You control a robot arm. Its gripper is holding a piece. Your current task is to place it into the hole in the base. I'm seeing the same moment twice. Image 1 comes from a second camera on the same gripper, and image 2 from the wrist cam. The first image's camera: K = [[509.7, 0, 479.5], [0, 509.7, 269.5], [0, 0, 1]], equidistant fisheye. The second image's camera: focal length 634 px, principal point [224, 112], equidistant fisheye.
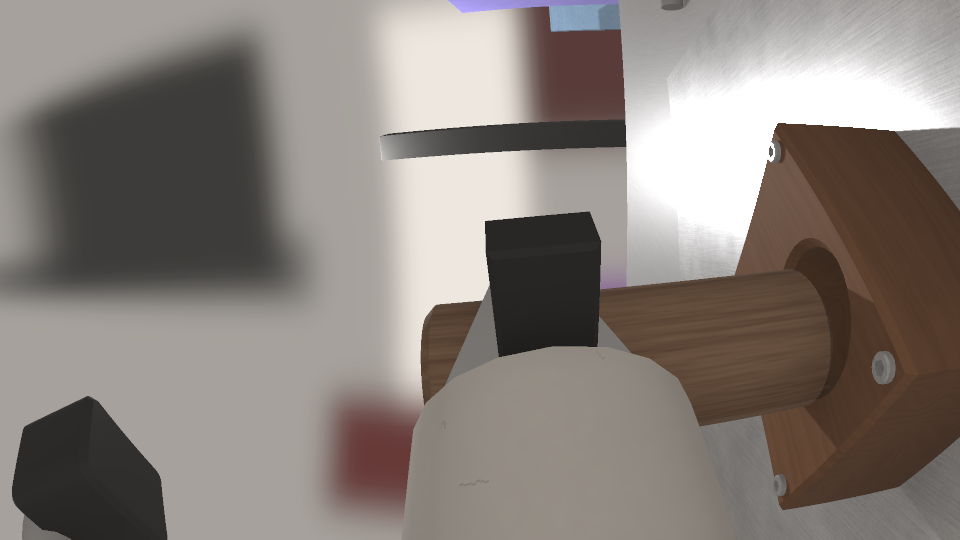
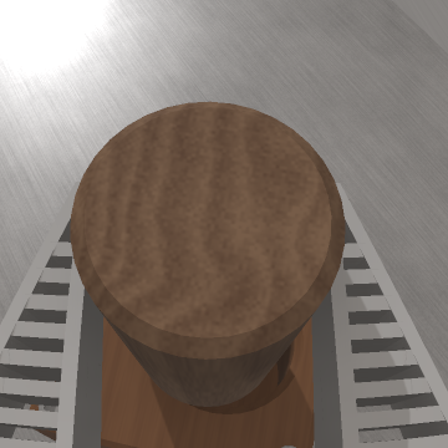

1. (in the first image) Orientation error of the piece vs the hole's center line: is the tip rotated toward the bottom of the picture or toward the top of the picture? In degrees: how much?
4° up

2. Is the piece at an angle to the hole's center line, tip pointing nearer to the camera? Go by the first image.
No

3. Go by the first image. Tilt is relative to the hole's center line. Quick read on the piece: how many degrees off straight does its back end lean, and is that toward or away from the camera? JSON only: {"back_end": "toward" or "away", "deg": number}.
{"back_end": "toward", "deg": 4}

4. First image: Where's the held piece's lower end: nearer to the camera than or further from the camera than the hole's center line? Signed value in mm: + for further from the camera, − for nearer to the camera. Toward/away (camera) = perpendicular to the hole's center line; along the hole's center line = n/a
2.5

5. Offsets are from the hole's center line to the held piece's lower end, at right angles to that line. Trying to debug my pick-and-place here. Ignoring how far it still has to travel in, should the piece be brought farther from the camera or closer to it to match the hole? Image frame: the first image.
Closer

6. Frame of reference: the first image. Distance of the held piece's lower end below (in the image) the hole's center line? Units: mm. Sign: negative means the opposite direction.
4.0
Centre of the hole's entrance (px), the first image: [809, 318]
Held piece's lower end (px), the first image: [799, 337]
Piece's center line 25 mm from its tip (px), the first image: [705, 351]
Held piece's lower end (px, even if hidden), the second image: [207, 341]
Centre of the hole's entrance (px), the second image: [227, 339]
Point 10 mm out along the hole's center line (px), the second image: [228, 327]
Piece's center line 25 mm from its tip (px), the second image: [207, 320]
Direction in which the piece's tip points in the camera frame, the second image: [-0.02, 0.51, 0.86]
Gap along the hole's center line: 1.6 mm
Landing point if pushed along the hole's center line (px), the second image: [207, 343]
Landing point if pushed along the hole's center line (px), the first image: [805, 336]
